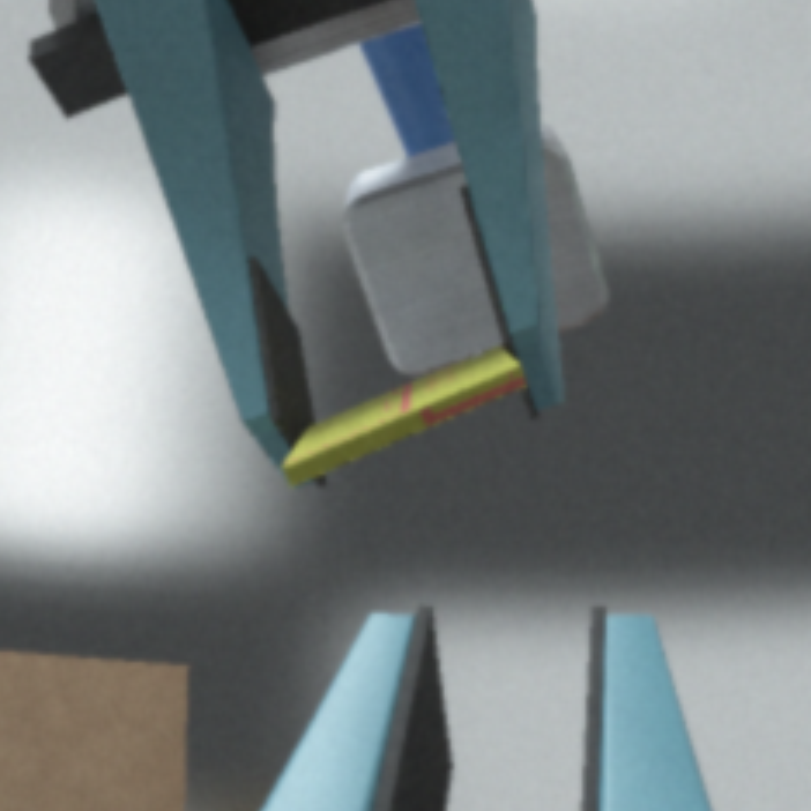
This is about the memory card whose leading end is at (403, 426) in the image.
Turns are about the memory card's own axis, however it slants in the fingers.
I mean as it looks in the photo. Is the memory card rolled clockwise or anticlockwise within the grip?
anticlockwise
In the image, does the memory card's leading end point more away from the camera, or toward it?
toward
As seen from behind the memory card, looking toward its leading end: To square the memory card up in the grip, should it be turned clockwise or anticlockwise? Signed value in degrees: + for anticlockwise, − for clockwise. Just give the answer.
+5
